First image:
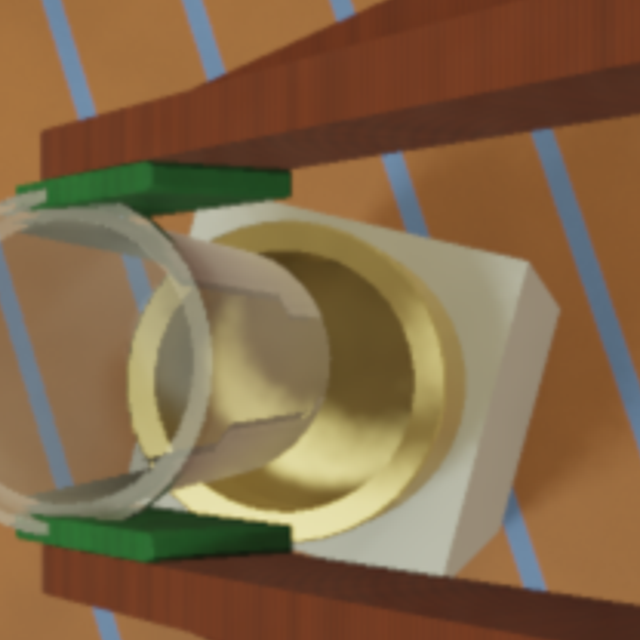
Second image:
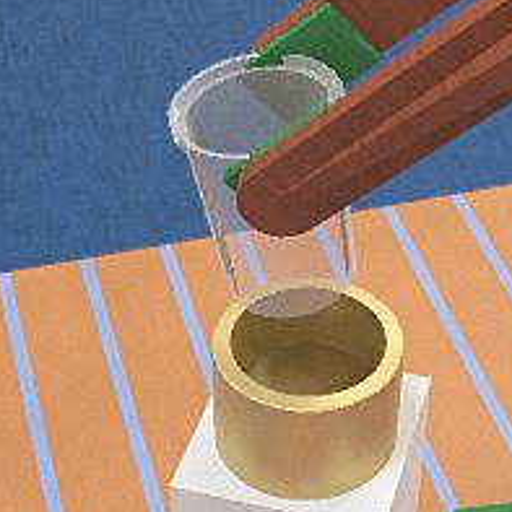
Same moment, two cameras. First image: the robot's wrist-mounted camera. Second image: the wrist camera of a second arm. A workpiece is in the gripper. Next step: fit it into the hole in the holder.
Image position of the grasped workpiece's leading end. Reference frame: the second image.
[292, 272]
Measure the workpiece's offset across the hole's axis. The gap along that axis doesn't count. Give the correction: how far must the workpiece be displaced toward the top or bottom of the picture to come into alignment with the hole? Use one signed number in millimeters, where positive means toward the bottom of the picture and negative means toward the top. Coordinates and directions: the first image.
+1.9 mm
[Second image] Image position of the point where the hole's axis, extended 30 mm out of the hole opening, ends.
[312, 220]
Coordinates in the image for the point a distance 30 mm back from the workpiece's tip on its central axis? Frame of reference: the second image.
[265, 147]
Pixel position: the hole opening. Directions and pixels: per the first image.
[281, 381]
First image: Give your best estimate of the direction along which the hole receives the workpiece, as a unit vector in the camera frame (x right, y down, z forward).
[0.31, 0.02, 0.95]
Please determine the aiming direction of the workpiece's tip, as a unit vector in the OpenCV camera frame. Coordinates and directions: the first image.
[0.46, -0.01, 0.89]
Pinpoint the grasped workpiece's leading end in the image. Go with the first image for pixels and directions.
[221, 361]
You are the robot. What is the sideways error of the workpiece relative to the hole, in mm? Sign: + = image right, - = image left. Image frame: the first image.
-3.5 mm
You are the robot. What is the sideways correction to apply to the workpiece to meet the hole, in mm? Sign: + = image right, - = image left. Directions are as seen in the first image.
+3.5 mm
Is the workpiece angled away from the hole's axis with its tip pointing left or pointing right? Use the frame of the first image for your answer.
right
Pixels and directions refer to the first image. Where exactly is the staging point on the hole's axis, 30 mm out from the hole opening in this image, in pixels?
[225, 377]
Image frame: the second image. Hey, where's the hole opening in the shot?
[308, 339]
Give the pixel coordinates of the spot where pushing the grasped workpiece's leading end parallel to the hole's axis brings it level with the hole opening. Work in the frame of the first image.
[251, 364]
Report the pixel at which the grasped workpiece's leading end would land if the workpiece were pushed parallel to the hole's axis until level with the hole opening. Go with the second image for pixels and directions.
[290, 332]
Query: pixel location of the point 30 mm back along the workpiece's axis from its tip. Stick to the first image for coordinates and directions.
[99, 362]
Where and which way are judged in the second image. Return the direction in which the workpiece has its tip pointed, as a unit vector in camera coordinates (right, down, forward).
[0.07, 0.76, 0.65]
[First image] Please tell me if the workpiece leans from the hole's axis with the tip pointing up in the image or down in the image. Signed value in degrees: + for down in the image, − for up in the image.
-1.3
